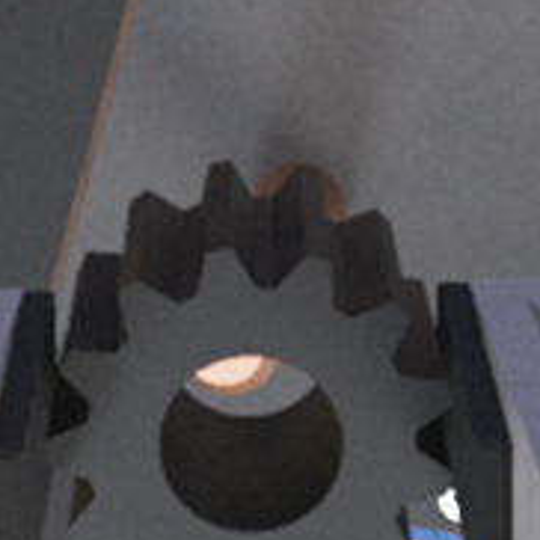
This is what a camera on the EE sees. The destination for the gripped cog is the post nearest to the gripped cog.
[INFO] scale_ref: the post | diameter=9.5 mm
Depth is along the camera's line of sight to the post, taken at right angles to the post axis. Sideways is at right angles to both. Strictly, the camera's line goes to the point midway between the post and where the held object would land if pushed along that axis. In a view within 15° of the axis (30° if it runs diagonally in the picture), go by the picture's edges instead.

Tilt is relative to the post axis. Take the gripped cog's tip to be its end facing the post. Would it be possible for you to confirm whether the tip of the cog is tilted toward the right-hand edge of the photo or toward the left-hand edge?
It is tilted toward the left-hand edge.

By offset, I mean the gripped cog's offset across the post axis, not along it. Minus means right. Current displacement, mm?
-1 mm

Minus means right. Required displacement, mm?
1 mm

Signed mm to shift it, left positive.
1 mm

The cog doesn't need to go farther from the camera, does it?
Yes, it does.

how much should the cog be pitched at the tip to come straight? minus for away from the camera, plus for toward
+5°

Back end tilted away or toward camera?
toward

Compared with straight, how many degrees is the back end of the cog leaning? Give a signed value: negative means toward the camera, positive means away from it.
-5°
